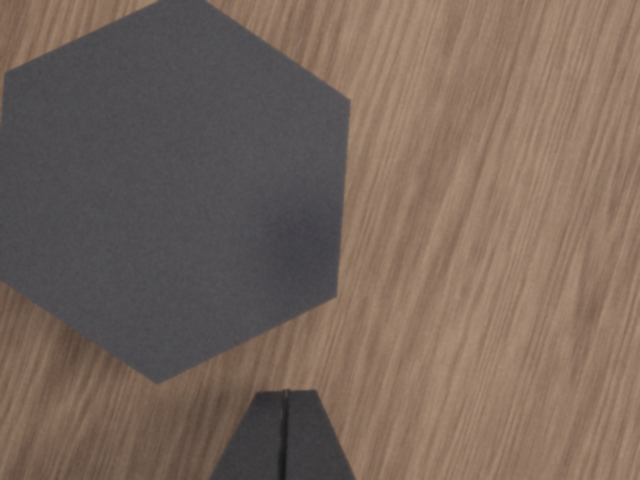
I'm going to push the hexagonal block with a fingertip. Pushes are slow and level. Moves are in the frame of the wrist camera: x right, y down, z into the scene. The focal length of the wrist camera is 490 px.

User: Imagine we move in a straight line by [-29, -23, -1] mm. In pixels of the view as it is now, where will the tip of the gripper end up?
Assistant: [163, 307]

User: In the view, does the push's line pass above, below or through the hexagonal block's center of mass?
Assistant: Below it

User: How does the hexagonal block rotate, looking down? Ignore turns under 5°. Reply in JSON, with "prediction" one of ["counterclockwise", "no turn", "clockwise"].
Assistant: {"prediction": "clockwise"}
